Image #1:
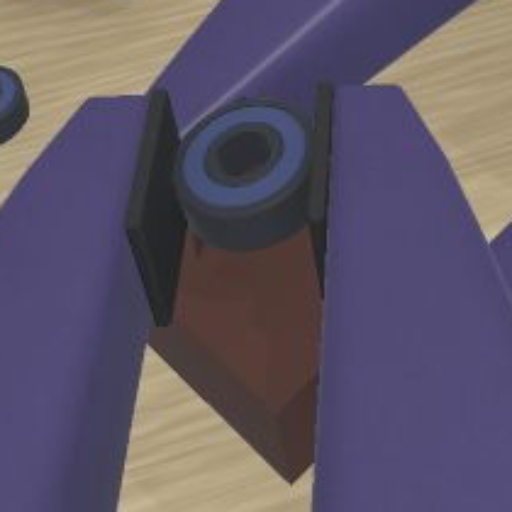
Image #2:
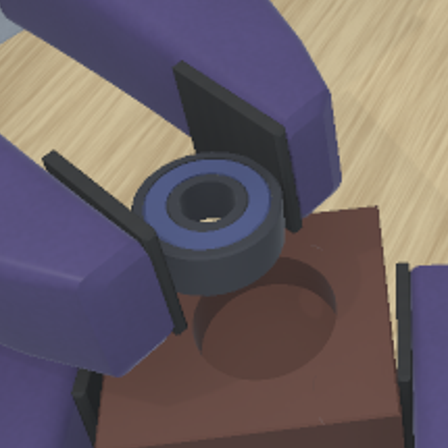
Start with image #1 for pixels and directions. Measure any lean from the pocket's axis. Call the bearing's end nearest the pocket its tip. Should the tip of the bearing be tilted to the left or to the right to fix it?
The tip should be tilted to the left.
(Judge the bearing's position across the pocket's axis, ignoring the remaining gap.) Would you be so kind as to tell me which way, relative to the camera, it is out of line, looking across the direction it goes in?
Toward the camera
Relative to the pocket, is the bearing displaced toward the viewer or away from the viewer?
Toward the viewer
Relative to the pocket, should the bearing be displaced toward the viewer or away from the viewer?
Away from the viewer
